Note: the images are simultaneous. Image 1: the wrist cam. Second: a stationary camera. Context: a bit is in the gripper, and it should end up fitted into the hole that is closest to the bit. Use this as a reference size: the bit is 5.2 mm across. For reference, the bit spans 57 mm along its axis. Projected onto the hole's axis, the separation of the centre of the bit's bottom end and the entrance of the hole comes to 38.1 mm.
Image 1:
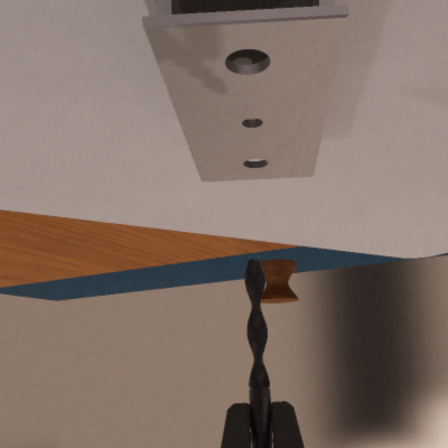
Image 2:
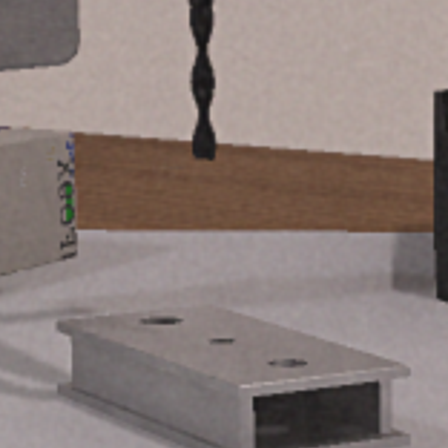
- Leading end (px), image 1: (254, 260)
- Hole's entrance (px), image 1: (252, 123)
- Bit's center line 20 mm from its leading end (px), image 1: (257, 340)
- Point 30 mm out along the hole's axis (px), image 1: (257, 233)
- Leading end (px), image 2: (204, 159)
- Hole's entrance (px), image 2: (221, 341)
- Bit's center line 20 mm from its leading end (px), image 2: (202, 62)
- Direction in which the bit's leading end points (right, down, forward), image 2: [0.01, 0.97, 0.23]
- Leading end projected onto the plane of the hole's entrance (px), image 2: (208, 338)
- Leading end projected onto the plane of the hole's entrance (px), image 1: (248, 115)

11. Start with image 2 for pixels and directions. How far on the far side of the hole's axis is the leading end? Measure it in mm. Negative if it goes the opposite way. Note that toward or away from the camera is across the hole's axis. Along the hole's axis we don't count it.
3.5

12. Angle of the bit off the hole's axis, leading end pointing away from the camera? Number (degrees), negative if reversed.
0

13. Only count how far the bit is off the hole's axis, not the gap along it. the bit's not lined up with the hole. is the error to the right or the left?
to the left

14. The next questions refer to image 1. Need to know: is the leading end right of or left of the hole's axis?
Left

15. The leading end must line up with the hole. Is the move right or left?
Right

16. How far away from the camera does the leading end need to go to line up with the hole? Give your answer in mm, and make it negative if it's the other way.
4.4

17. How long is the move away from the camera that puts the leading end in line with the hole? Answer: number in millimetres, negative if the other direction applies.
4.4
